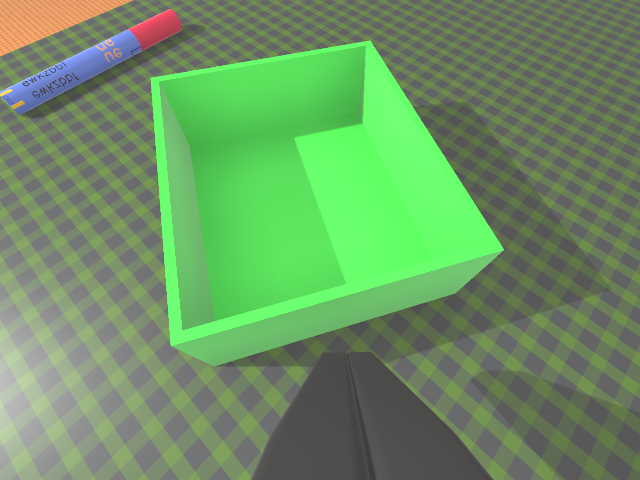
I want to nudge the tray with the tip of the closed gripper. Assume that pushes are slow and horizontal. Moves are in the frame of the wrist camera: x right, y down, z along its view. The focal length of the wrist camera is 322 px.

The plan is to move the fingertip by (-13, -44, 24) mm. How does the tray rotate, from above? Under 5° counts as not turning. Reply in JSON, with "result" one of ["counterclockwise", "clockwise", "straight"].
{"result": "straight"}

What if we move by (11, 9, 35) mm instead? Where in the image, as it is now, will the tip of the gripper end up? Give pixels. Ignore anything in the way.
(365, 348)

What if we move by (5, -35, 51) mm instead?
(348, 249)

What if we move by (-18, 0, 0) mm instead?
(293, 357)
